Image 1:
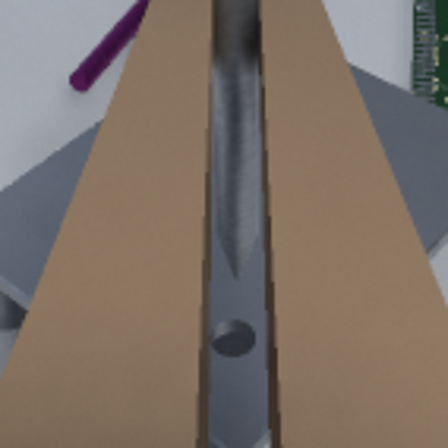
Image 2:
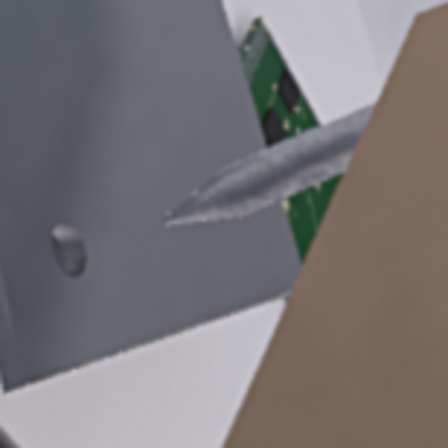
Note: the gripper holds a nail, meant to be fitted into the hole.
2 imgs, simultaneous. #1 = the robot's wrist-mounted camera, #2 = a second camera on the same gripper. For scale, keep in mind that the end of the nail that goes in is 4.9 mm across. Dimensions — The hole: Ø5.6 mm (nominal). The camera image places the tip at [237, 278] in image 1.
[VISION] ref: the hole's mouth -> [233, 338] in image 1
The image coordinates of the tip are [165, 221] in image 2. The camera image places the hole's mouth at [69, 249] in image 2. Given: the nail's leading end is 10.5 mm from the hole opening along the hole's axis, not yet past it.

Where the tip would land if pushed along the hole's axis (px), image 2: [71, 257]
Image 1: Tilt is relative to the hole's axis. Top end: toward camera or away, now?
away
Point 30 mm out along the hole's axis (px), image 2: [342, 144]
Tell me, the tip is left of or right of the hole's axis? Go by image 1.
Right
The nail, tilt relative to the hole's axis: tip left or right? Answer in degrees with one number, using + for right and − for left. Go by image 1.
0
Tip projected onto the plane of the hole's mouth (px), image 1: [238, 340]
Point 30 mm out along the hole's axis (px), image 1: [231, 147]
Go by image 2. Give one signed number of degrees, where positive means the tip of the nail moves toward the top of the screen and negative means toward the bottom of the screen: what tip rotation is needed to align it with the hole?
2
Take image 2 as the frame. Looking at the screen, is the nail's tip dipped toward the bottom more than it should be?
Yes
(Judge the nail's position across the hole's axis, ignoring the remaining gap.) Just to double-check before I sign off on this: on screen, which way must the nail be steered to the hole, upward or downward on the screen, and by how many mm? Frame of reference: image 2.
Upward, 0.7 mm
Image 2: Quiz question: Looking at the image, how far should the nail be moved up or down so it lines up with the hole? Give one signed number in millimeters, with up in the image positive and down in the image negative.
+0.7 mm
